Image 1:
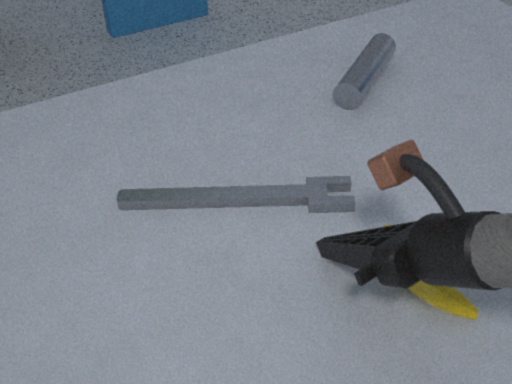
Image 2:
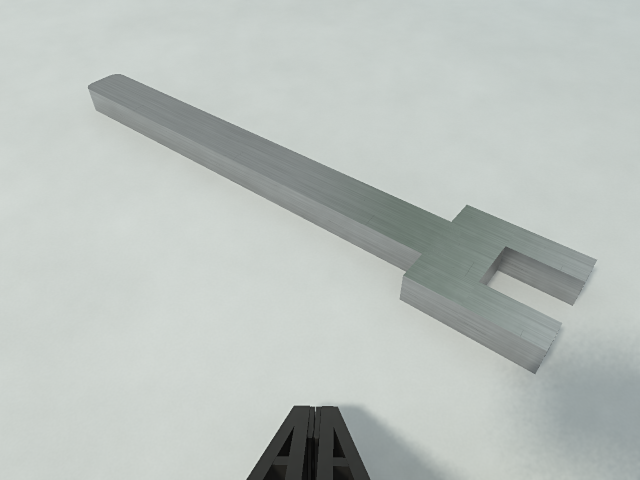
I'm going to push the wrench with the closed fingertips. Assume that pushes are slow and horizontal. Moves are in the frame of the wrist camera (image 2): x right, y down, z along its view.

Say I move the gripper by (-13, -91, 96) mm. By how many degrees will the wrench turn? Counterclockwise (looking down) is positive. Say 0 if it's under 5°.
0
